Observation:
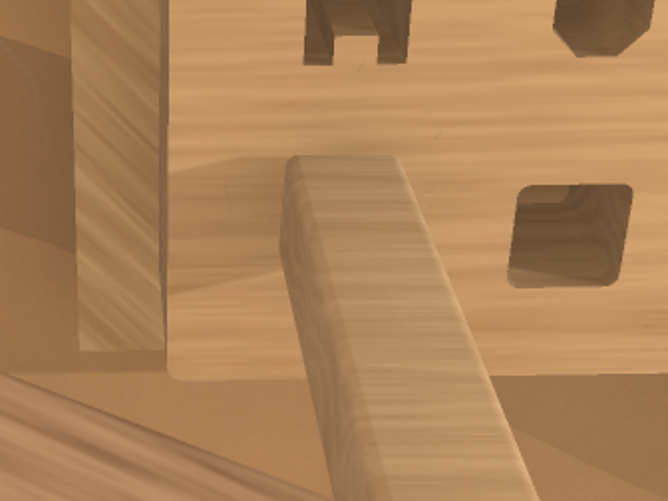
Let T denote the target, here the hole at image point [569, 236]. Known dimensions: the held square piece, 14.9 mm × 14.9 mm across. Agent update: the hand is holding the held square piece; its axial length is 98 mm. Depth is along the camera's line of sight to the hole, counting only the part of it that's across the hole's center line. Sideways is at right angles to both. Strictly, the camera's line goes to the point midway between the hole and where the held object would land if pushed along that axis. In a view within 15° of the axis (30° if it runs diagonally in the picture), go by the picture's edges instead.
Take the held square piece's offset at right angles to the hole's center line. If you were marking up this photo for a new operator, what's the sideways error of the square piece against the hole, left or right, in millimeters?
Left, 25.2 mm
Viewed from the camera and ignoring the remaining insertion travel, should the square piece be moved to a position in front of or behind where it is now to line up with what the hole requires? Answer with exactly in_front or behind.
behind
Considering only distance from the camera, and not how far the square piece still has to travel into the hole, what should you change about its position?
Move it farther from the camera
